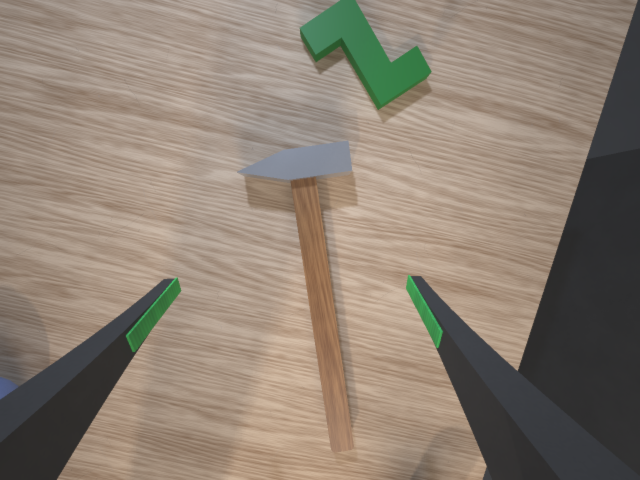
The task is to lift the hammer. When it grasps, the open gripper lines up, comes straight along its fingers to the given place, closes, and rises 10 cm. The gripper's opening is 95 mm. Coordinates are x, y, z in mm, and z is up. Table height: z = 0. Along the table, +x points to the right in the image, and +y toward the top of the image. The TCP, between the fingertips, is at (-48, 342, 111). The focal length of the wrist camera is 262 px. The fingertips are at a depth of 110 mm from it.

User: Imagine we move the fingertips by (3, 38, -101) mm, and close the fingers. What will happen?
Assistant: It's held firmly, and lifts cleanly.

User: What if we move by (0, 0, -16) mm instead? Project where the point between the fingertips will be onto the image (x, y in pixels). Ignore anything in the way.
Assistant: (296, 274)

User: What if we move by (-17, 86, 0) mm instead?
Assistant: (247, 65)
